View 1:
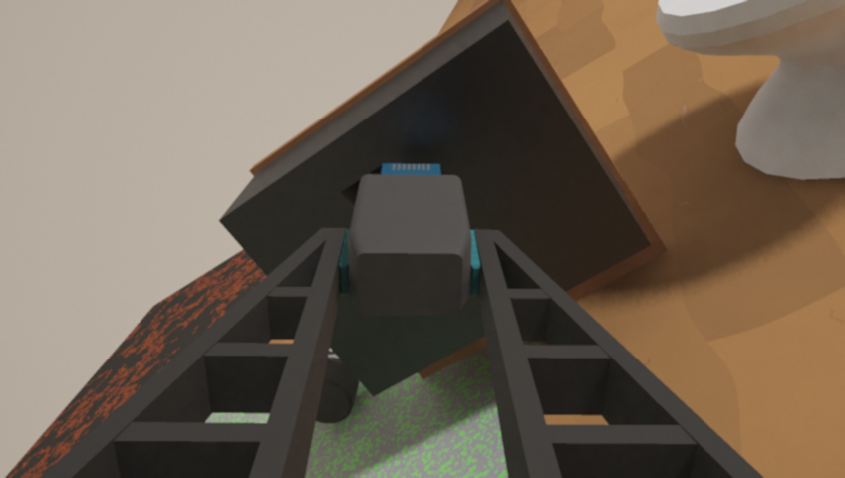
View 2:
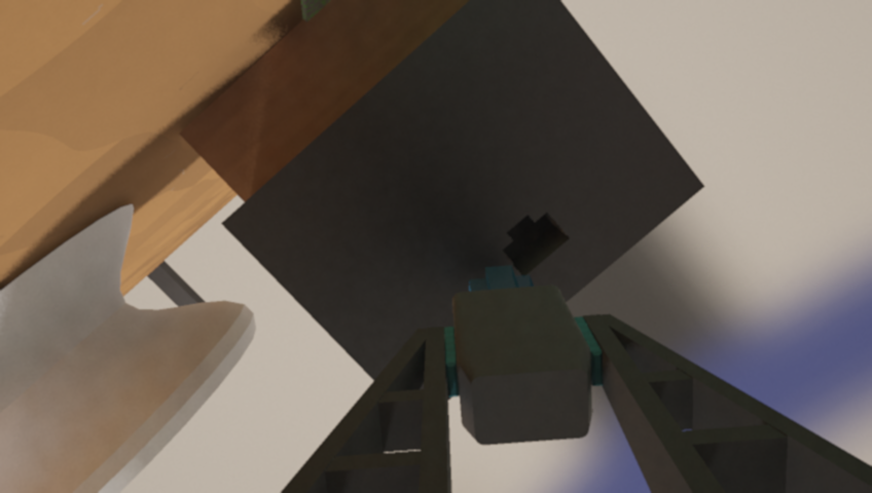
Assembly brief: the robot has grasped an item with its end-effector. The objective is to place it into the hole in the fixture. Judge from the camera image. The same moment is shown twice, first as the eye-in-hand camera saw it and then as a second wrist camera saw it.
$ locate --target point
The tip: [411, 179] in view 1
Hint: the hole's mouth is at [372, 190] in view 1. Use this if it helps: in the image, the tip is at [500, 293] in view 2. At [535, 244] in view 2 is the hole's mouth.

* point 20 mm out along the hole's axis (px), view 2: [558, 268]

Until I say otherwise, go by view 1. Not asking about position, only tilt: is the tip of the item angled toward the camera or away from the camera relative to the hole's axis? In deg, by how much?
away, 3°
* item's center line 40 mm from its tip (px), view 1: [409, 263]
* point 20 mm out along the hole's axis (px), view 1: [359, 228]

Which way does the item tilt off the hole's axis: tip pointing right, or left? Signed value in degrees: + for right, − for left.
-4

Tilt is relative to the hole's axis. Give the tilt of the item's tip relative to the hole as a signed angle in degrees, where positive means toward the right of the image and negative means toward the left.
-4°
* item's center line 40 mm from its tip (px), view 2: [524, 383]
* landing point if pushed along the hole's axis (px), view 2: [492, 280]

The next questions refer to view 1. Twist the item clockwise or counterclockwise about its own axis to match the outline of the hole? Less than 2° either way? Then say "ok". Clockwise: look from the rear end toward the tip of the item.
counterclockwise

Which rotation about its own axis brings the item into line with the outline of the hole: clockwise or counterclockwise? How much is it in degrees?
counterclockwise, 36°
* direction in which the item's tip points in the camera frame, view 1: [-0.01, -0.40, 0.92]
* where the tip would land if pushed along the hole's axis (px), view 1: [414, 163]

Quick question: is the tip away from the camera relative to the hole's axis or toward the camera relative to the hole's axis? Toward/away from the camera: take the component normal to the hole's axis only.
toward

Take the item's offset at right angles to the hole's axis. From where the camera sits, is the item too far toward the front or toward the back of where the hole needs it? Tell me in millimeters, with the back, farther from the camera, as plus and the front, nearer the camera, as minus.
-8.8 mm

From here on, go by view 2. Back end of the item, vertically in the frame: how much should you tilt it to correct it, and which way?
2°, up

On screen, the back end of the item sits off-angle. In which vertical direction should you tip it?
Up
